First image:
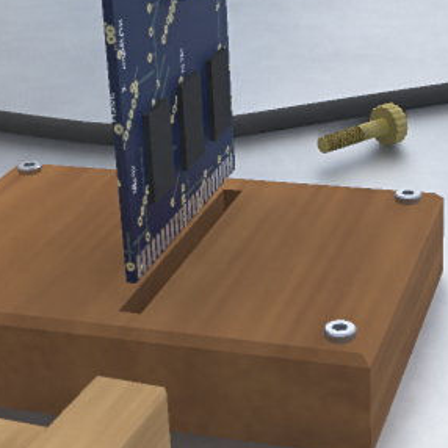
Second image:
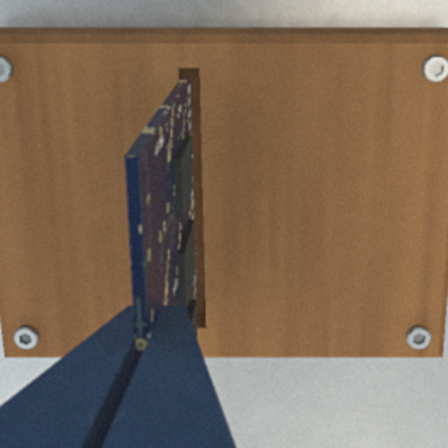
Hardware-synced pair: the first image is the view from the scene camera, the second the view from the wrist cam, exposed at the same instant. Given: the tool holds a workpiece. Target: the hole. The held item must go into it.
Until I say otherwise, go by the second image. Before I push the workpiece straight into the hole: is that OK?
Yes. It's lined up and straight, so guide it straight in.
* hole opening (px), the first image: (186,244)
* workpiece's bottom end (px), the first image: (186,221)
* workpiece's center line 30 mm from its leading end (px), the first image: (174,45)
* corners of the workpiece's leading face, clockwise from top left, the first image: (226,170), (234,171), (137,283), (127,282)
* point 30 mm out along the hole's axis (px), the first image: (174,71)
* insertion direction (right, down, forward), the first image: [0.05, 0.93, 0.35]
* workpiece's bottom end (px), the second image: (189,213)
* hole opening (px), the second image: (192,205)
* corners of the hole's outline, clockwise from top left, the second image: (178,67), (199,67), (206,328), (186,328)
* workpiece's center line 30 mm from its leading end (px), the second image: (166,288)
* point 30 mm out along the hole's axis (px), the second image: (172,274)
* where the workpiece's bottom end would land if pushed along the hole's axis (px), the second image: (191,205)
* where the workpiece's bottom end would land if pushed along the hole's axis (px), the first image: (187,244)
